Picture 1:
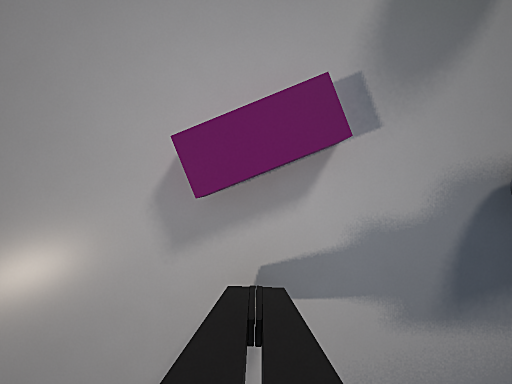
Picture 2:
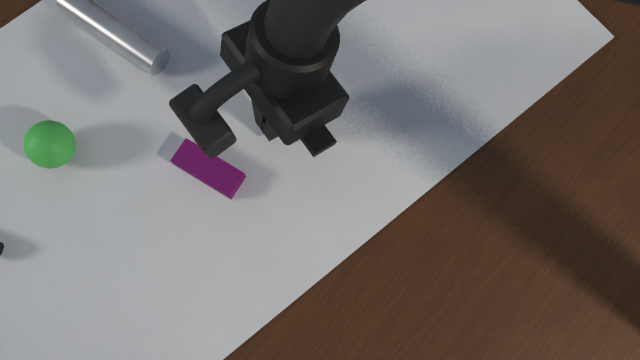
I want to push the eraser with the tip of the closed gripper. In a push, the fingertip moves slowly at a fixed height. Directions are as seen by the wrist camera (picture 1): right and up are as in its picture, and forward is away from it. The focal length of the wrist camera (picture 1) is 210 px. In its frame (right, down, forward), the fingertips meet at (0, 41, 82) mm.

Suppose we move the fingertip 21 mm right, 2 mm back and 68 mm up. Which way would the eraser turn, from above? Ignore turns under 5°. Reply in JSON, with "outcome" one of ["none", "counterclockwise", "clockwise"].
{"outcome": "counterclockwise"}
